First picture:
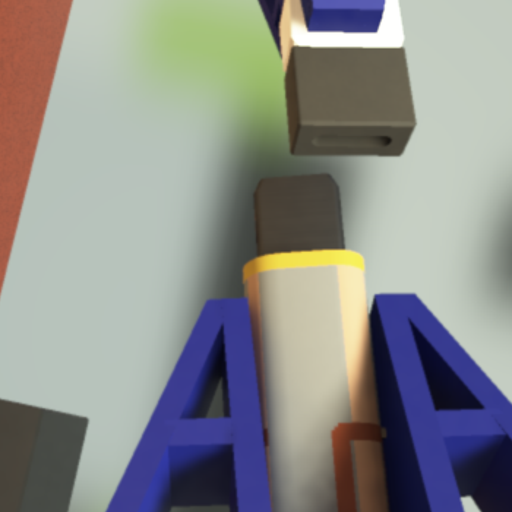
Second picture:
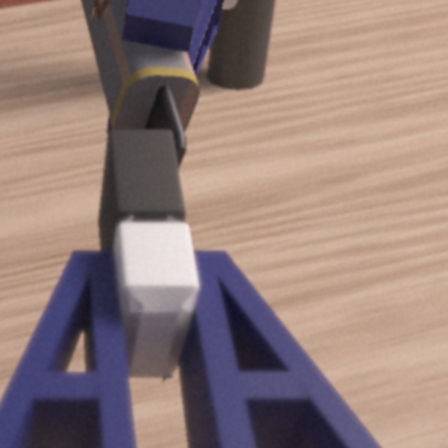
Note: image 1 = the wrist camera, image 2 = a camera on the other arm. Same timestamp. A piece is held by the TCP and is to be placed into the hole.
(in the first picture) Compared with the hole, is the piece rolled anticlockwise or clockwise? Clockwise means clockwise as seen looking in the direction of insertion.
anticlockwise
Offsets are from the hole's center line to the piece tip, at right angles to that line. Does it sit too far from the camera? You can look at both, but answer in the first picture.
No.
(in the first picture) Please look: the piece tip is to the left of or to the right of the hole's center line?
left
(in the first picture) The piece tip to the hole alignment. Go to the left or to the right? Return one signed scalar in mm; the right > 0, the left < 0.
+7.3
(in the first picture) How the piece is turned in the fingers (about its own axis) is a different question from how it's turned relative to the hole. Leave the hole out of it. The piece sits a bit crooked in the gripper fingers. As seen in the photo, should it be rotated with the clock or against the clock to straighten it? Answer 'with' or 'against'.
with
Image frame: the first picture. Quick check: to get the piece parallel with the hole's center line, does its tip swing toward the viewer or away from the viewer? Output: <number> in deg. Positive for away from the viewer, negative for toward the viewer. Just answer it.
+6
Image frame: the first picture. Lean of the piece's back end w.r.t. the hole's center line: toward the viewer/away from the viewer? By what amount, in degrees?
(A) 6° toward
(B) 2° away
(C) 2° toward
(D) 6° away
D
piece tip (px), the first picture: [295, 178]
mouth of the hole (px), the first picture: [352, 141]
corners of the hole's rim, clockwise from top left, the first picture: [314, 135], [393, 136], [388, 146], [311, 146]
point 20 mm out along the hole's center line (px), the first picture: [368, 278]
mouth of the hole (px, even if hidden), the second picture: [132, 177]
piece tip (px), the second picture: [173, 170]
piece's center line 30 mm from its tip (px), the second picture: [132, 33]
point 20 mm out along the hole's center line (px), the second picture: [119, 70]
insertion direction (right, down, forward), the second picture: [0.00, 0.79, -0.62]
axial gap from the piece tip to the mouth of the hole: 10.9 mm
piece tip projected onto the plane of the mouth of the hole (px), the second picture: [183, 230]
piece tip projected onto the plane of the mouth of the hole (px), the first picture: [288, 103]
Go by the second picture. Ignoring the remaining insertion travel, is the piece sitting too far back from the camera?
Yes.
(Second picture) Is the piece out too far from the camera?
Yes
